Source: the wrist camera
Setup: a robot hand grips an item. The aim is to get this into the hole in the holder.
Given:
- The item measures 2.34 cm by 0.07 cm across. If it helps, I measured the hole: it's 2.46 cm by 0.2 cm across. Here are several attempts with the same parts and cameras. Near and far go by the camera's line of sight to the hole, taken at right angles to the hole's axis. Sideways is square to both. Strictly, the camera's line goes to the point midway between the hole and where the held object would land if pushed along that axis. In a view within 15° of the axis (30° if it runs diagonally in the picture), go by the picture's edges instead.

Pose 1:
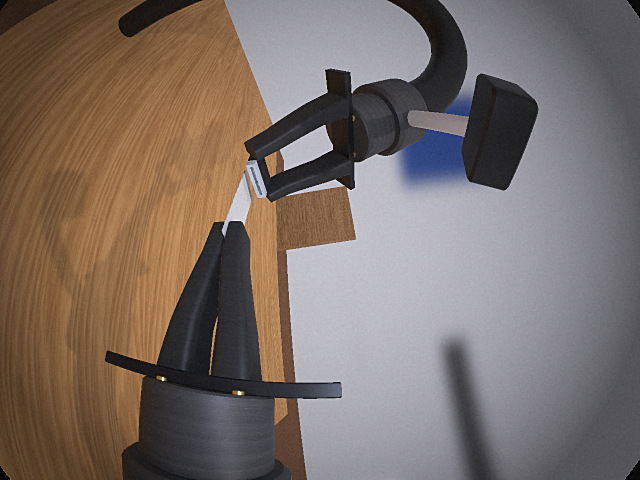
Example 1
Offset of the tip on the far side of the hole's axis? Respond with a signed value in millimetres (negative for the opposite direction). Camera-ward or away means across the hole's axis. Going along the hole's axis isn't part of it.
2.7

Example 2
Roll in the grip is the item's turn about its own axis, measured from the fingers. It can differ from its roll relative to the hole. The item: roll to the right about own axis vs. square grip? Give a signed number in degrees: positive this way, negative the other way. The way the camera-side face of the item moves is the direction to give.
0

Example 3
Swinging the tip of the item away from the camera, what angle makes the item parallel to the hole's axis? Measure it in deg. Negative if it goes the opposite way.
-2

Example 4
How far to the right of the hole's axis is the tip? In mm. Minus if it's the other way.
-4.4
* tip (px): (248, 184)
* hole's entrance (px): (256, 182)

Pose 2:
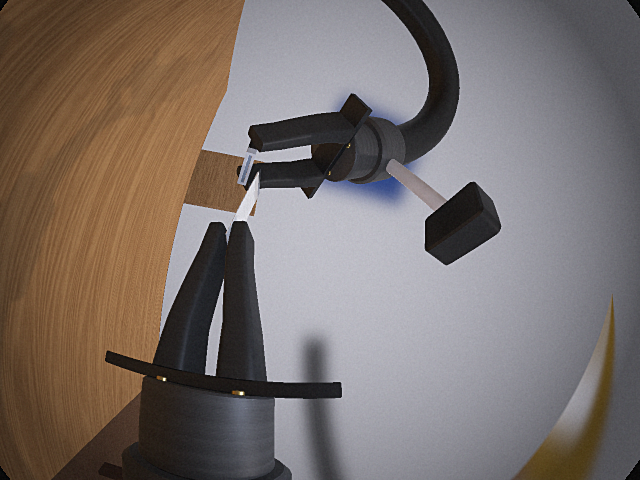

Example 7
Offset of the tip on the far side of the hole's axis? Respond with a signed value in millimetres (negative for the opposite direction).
4.8

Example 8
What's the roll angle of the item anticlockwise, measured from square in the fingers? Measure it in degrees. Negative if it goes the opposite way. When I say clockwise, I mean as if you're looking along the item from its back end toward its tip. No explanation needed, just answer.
-14

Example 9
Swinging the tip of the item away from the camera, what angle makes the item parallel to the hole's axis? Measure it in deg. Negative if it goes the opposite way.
0

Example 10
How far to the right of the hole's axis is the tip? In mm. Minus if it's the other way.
10.9
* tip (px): (259, 181)
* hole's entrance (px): (245, 169)

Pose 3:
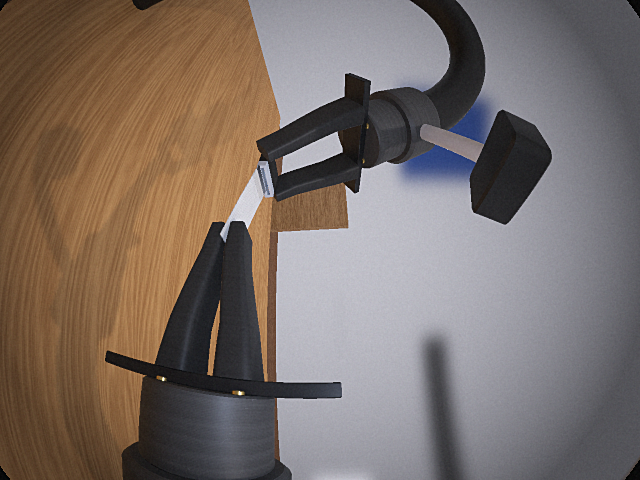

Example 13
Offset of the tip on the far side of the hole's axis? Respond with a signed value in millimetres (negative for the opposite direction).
-5.6

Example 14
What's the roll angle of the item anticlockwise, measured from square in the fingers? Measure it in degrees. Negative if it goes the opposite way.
0

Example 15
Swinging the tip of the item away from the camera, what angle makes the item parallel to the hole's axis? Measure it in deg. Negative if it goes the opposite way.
5

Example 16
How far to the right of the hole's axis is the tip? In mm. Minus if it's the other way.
-2.7
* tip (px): (262, 178)
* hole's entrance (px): (265, 182)

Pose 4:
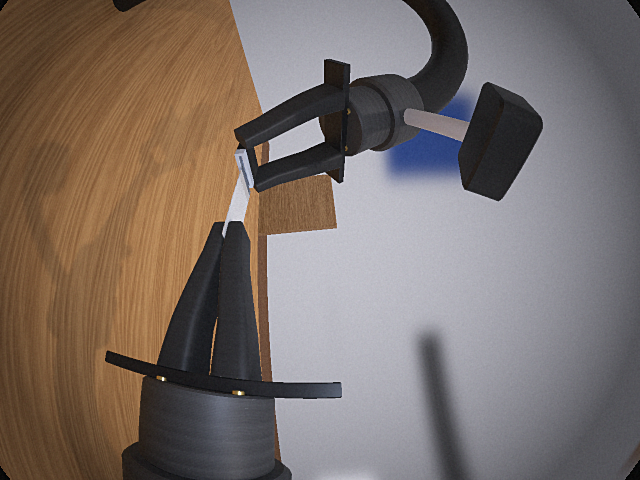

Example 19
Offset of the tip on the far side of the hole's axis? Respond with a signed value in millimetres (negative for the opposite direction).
6.1

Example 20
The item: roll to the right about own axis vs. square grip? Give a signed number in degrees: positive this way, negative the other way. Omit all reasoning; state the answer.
0

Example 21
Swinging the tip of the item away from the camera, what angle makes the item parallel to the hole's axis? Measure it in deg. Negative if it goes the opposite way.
0

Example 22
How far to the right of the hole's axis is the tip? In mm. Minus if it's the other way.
3.0
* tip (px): (246, 179)
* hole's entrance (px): (244, 171)

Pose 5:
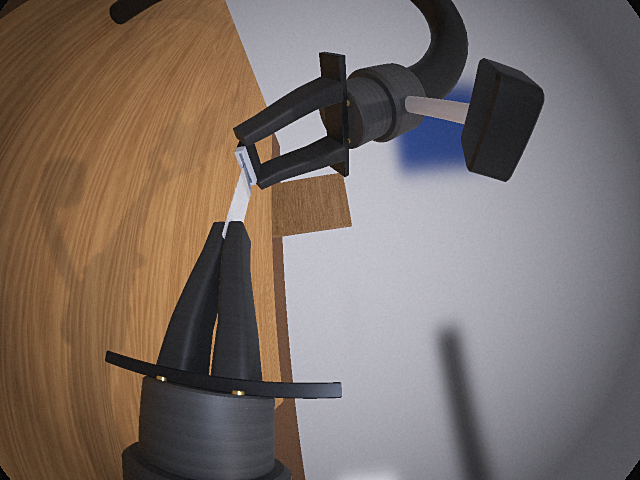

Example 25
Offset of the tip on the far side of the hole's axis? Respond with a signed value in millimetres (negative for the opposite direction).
5.0

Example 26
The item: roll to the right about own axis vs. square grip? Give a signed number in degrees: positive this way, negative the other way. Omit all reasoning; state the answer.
1

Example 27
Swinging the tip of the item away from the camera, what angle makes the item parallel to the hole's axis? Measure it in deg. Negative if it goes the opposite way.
3

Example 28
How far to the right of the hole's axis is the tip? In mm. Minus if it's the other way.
3.1
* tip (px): (247, 177)
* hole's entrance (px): (245, 169)

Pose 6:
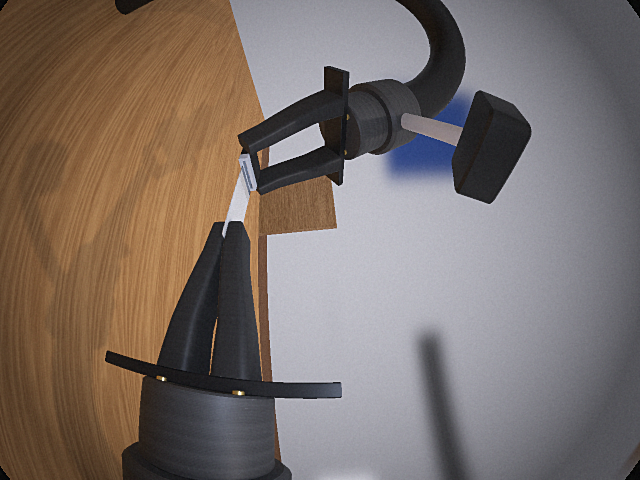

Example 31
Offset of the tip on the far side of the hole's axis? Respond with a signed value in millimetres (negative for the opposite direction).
0.0

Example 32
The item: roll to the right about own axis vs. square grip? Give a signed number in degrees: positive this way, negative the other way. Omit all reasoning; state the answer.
0

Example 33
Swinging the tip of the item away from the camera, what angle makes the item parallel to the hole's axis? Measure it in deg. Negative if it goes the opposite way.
0

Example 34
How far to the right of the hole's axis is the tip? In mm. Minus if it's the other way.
0.0
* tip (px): (246, 179)
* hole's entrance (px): (247, 175)
